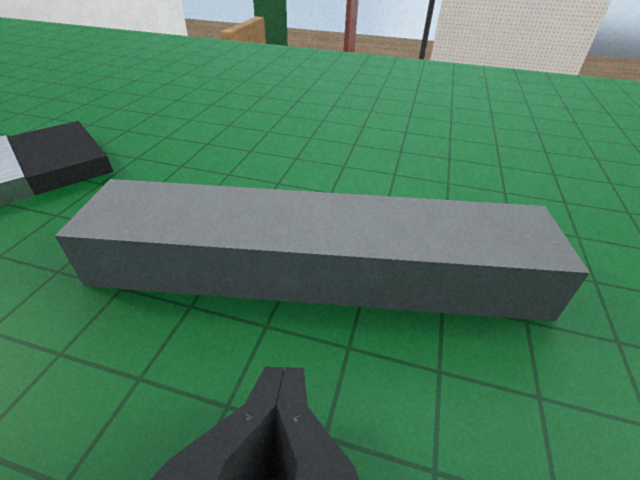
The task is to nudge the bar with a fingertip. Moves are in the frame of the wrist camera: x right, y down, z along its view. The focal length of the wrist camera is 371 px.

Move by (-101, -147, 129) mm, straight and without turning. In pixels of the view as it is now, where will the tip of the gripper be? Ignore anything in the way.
(151, 97)

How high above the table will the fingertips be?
36 mm

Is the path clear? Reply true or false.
false

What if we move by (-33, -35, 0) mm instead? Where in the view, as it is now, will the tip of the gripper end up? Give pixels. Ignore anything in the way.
(181, 289)

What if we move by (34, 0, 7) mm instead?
(385, 389)

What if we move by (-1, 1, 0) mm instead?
(279, 402)
